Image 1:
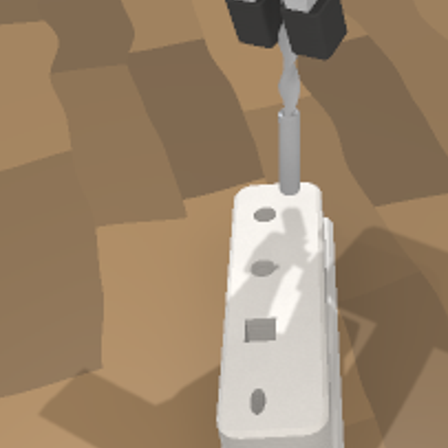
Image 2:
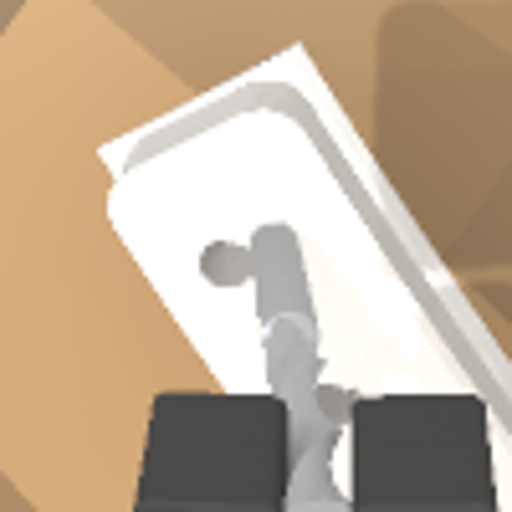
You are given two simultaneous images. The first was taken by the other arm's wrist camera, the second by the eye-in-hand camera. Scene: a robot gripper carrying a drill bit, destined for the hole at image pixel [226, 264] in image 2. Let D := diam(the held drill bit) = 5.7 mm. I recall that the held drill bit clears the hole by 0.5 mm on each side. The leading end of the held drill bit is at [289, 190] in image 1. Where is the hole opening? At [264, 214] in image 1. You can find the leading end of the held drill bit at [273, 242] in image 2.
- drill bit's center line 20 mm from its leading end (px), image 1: [289, 134]
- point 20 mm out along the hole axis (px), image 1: [256, 158]
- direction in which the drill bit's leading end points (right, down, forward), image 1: [0.01, 0.73, 0.68]
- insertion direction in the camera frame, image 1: [0.10, 0.77, 0.64]
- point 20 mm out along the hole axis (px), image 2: [212, 331]
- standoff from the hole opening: 6.6 mm
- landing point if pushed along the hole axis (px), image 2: [275, 222]
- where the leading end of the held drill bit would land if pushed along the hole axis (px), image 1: [291, 208]
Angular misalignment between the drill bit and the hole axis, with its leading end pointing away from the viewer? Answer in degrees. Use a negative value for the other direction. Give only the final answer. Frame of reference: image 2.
1.0
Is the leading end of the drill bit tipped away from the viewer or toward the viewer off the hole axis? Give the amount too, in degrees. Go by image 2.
1.0° away
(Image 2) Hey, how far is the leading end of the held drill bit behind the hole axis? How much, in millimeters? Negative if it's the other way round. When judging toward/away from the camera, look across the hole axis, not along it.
-6.4
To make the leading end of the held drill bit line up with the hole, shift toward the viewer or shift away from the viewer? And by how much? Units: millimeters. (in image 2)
6.4 mm away
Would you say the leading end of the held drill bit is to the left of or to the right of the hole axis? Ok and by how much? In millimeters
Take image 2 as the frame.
4.7 mm right
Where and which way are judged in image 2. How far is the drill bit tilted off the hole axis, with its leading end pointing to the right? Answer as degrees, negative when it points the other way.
-5.9
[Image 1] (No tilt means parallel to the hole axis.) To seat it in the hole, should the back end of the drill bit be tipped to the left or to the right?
left
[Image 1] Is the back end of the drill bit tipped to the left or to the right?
right
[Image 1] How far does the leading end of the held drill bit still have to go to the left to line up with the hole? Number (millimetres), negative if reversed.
7.9
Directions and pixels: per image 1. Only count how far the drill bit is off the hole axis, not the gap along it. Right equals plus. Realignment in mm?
-7.9 mm
